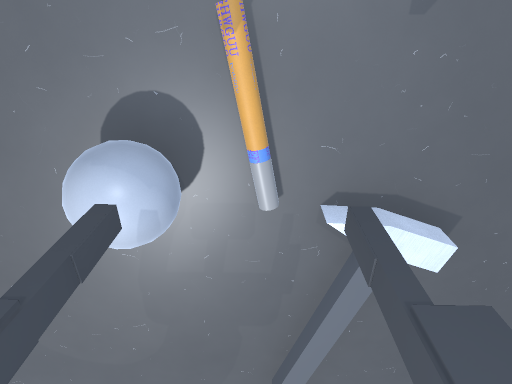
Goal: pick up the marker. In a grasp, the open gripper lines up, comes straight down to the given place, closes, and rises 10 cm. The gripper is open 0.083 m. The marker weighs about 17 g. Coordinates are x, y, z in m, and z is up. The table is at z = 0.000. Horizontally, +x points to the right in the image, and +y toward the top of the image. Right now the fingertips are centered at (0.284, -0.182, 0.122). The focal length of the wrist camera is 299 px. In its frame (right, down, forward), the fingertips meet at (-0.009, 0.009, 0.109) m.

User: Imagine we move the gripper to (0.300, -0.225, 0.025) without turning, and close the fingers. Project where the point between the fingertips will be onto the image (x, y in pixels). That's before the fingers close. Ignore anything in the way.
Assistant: (267, 196)

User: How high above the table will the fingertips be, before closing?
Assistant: 0.025 m

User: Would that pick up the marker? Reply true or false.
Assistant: false

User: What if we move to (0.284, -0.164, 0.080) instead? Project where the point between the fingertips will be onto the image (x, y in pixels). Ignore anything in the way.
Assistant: (238, 137)

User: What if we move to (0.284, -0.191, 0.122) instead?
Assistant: (233, 237)

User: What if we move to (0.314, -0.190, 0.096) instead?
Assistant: (302, 202)

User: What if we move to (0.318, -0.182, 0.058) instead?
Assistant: (303, 156)
